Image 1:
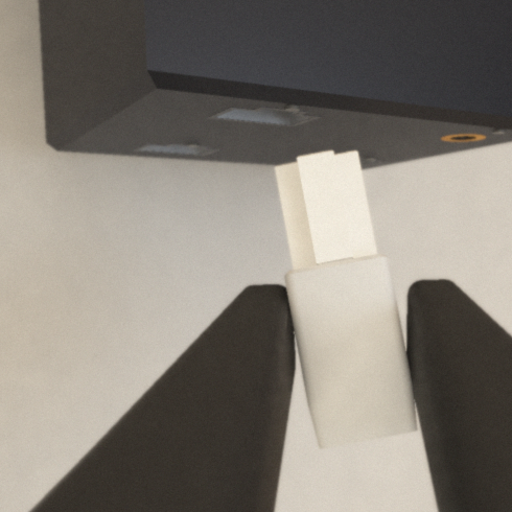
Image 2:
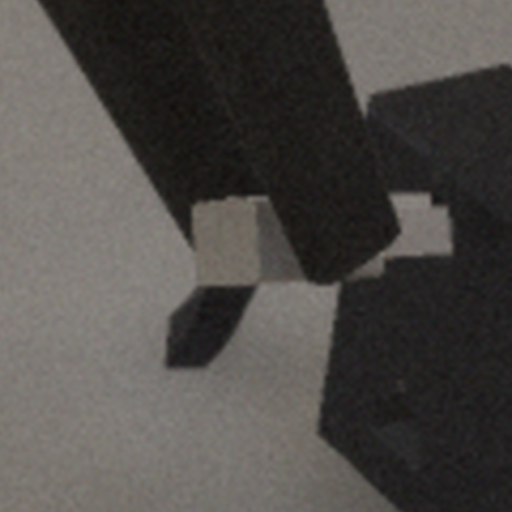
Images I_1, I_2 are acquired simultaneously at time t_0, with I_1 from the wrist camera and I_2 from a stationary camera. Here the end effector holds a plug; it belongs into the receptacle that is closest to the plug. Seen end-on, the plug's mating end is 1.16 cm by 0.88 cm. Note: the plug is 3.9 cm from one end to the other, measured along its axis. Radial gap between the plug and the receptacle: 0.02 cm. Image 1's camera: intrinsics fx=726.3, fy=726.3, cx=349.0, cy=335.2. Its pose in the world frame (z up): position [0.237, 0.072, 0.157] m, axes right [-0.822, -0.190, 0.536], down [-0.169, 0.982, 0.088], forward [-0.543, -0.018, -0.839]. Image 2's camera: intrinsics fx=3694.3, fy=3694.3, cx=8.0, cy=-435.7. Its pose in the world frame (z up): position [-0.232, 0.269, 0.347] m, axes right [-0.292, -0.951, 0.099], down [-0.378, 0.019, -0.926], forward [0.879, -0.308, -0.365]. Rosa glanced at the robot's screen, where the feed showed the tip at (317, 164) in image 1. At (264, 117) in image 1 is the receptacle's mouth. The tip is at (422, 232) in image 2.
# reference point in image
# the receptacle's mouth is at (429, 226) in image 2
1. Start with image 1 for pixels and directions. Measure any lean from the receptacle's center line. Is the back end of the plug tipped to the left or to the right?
right
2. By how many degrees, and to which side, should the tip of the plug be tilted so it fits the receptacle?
9° to the right
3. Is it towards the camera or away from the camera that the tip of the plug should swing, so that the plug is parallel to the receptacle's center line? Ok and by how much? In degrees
Towards, 10 degrees
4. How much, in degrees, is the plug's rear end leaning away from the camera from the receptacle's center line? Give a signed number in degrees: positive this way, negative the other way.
-10
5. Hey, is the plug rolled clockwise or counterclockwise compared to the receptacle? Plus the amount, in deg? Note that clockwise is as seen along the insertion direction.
Counterclockwise, 32 degrees
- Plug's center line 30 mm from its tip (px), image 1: (356, 372)
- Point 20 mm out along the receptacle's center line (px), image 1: (267, 259)
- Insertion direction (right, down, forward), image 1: [-0.01, -0.99, -0.11]
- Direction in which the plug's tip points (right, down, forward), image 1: [-0.18, -0.98, 0.04]
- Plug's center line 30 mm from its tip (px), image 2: (273, 239)
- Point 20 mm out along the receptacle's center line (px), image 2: (320, 254)
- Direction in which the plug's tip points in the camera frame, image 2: [0.78, 0.08, 0.62]
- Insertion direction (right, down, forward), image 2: [0.86, -0.11, 0.51]
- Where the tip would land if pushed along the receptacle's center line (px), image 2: (458, 223)
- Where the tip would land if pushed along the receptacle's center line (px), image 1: (316, 116)
